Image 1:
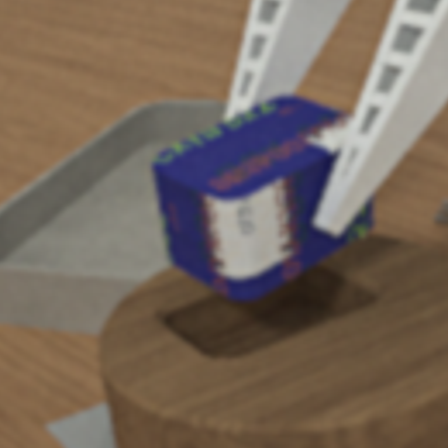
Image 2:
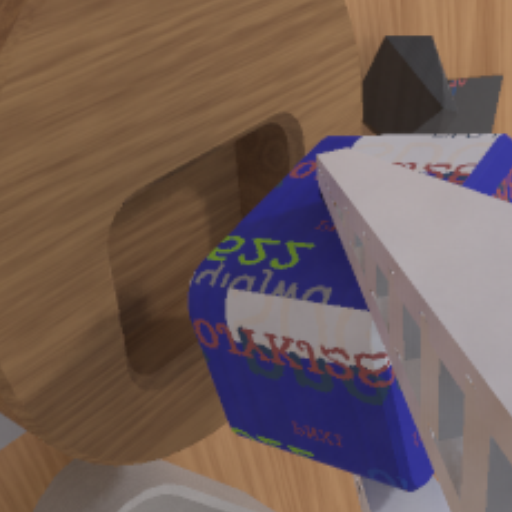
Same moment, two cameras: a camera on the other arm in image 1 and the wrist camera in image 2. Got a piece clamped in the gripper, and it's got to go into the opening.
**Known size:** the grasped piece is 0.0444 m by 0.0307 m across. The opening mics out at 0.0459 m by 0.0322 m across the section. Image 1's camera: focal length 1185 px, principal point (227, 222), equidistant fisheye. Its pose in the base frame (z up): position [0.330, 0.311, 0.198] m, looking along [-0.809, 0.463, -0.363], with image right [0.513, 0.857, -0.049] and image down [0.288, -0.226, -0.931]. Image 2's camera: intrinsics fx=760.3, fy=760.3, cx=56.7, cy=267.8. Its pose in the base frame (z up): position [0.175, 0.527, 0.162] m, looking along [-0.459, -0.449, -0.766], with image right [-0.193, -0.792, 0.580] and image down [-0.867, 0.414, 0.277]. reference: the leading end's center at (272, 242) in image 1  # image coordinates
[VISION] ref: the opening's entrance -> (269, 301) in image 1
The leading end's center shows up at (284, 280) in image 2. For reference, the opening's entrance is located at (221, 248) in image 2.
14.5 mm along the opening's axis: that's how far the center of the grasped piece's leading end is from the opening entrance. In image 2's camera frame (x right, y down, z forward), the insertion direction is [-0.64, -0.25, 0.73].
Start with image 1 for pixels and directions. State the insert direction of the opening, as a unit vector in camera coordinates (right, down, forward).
[0.11, 0.91, 0.40]

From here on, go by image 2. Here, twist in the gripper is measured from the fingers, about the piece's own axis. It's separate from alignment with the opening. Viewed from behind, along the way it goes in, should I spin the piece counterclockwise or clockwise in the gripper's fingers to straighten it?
clockwise

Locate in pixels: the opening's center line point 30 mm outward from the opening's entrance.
(389, 297)

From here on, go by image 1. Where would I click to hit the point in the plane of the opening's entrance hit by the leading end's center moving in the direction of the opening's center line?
(278, 297)

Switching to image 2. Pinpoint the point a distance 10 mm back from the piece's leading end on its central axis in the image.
(345, 289)

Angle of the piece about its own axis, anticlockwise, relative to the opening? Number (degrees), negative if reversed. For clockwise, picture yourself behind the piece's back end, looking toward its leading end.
8

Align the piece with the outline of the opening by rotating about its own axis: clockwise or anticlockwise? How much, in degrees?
8 degrees clockwise

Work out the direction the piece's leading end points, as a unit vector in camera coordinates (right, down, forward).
[-0.67, -0.12, 0.74]

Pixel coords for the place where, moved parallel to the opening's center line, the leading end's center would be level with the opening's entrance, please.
(211, 258)

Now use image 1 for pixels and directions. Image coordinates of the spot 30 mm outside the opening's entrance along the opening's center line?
(256, 185)

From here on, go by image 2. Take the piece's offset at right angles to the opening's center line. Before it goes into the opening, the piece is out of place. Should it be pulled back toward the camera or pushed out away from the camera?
Pushed out

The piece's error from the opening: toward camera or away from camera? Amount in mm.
Toward camera, 2.0 mm.

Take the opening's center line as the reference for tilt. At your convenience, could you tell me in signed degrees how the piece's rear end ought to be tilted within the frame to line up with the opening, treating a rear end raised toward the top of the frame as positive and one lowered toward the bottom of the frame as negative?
-8°

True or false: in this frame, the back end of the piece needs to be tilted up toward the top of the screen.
False

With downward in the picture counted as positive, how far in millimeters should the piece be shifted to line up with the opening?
-2.1 mm

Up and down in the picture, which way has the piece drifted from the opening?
Down

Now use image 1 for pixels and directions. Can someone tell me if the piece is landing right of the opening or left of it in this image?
It's landing right of it.
